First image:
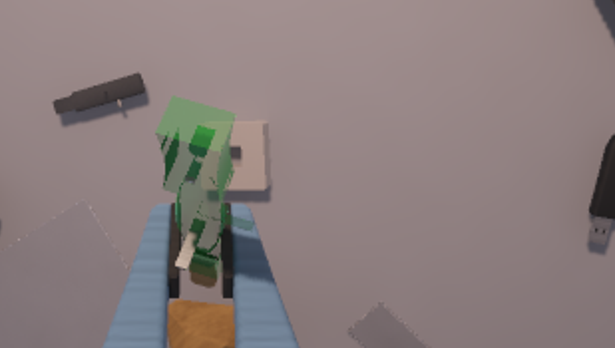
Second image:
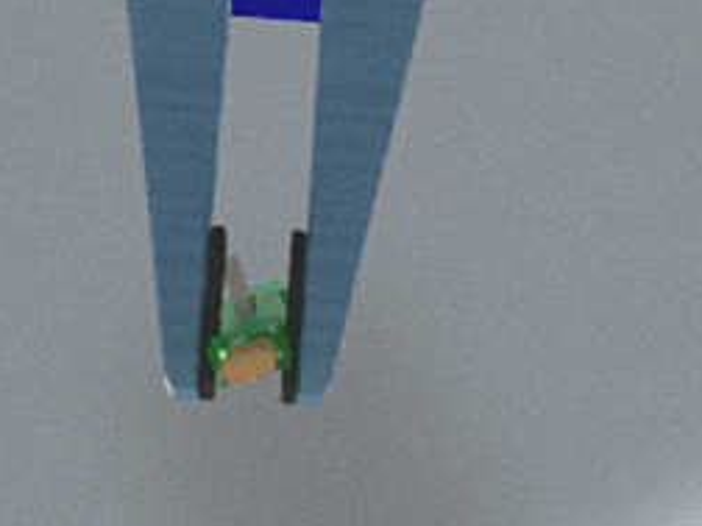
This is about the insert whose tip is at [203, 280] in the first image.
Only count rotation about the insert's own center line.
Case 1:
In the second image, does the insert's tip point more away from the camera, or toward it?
toward
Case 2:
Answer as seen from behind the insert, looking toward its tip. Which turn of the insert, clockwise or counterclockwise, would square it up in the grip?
counterclockwise
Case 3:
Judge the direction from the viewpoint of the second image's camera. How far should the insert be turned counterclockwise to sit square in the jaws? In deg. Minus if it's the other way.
-19.7
